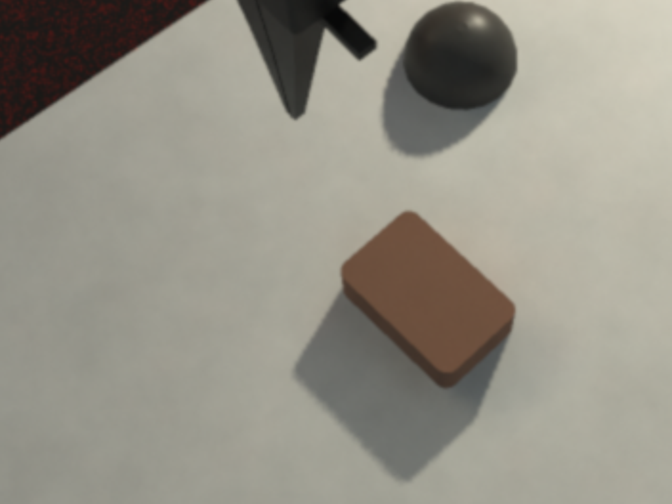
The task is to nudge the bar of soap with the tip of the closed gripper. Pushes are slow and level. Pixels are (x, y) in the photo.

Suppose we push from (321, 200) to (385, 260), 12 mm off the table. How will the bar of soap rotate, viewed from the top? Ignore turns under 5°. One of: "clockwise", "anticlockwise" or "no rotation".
no rotation
